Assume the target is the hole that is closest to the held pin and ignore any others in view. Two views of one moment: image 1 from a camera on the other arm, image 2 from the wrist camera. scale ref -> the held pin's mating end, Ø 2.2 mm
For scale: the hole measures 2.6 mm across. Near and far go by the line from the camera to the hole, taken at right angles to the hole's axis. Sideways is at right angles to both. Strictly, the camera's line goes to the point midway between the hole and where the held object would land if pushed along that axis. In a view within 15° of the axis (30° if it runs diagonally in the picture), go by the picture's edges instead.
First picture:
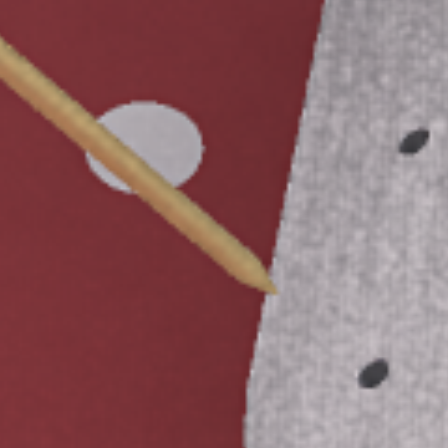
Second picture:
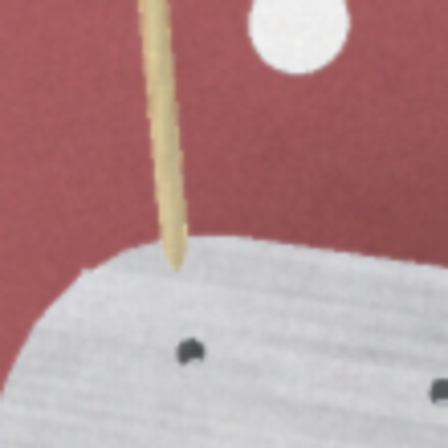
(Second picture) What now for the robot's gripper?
Tilt the held pin's rear end 5° to the left and 8° toward the viewer, pivoting on its tip. Shift the held pin 1 mm to the left and 2 mm toward the viewer. Then guide it straight in.
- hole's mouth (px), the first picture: (373, 373)
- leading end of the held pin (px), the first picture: (276, 293)
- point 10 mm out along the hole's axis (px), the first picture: (308, 298)
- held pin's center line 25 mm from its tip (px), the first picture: (48, 99)
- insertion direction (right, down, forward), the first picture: [0.56, 0.50, 0.66]
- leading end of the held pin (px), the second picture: (177, 271)
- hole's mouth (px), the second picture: (190, 351)
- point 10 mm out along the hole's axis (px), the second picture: (178, 299)
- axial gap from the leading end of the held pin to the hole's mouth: 12 mm
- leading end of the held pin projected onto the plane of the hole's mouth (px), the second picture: (192, 333)
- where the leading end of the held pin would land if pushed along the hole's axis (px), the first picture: (353, 381)
